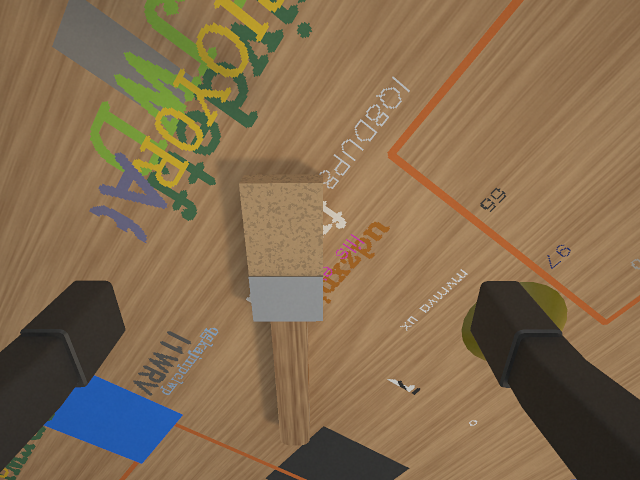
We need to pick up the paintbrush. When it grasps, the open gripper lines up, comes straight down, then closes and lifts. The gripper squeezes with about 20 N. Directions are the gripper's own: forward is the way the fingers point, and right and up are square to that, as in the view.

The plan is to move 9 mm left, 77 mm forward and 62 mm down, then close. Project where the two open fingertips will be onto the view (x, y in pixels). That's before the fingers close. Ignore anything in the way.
[203, 311] and [380, 311]

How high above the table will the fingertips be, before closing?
2 mm

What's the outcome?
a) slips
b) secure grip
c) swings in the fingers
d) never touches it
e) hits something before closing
b

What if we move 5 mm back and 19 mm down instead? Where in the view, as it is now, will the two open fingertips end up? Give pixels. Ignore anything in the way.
[128, 374] and [467, 375]

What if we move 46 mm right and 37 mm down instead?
[297, 405] and [599, 405]

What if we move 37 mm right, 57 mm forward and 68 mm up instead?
[272, 22] and [565, 22]

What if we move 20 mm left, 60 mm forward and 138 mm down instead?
[194, 436] and [356, 436]
